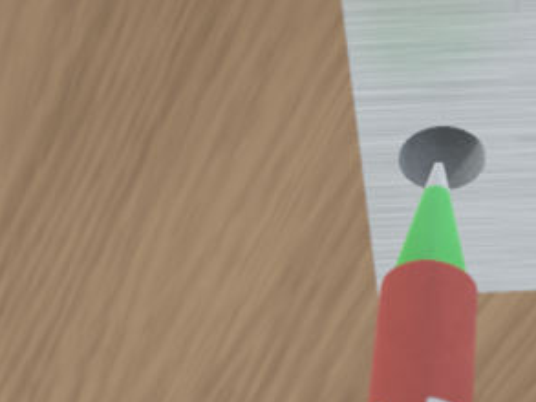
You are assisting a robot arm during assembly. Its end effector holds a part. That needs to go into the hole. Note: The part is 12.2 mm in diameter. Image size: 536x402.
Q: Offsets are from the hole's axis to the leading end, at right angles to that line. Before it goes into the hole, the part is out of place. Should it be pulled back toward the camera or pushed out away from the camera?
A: Pushed out
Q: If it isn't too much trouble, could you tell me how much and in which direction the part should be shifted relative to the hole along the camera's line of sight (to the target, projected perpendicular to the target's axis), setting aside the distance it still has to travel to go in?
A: 5.5 mm away from the camera
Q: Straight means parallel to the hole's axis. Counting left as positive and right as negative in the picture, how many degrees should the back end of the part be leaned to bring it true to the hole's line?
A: -4°
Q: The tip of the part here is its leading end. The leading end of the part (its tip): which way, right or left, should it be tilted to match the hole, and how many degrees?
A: Left, 4°
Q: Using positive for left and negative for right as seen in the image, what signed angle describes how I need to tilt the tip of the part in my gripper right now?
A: 4°
